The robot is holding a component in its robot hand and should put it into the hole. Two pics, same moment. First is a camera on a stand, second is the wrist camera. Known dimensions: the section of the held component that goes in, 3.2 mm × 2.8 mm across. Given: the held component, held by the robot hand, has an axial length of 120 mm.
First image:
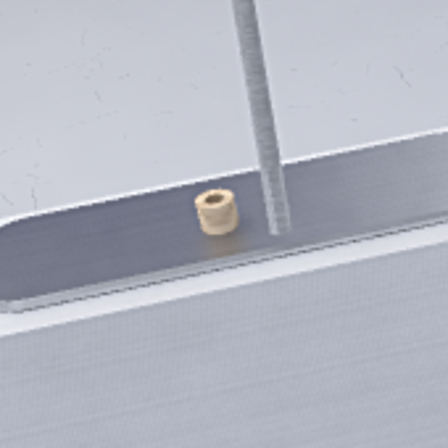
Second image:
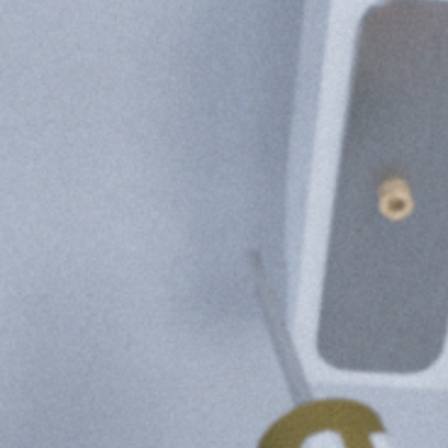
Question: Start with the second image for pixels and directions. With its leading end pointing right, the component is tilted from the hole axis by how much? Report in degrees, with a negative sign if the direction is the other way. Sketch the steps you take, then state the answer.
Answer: Leading end at [251, 256]
30 mm back along its center line: [290, 364]
If it were straight, that would be at [248, 358]
The difference has a component of 41.0 px right
At about 6.22 px/mm, that's 41.0 / 6.22 = 6.6 mm
Its tail end leans asin(6.6 / 30) = 13° that way, so its leading end points left
So: -13
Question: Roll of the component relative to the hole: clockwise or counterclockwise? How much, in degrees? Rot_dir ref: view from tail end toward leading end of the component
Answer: Hard to tell from this view: probably between 1° clockwise and 32° counterclockwise. A closer look or another angle would help.
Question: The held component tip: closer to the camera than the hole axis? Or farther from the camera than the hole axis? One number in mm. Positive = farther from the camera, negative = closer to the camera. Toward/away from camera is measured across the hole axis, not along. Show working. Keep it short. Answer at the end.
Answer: The second image: leading end at [251, 256], hole at [396, 205]
The first image: leading end at [281, 232], hole at [214, 198]
Let g be the gap along the axis, d the offset away from the second image's camera, and s the offset to the right in the second image
s ≈ -27.3 mm
In the second image it looks 4.0 mm out along the axis: 0.51 g + 0.85 d + 0.12 s = 4.0
In the first image it looks -7.0 mm out along the axis: 0.88 g + 0.06 d + 0.47 s = -7.0
Solving: g = 6.3 mm, d = 4.8 mm
So: +4.8
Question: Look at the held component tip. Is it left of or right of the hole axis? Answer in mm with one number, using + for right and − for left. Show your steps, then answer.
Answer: Leading end at [251, 256], hole at [396, 205]
Gap along the axis ≈ 6.5 mm
Pushed straight in, it lands at [251, 237]
Its miss has a component of 146.8 px left
Scale that way ≈ 5.38 px/mm
Offset = 146.8 / 5.38 = 27.3 mm
So: -27.3
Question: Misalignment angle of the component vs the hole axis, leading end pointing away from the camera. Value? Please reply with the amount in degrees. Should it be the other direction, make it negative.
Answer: -5
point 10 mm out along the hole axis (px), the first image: [201, 143]
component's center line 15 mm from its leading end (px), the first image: [264, 133]
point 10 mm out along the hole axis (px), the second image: [401, 233]
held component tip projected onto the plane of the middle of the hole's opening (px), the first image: [289, 269]
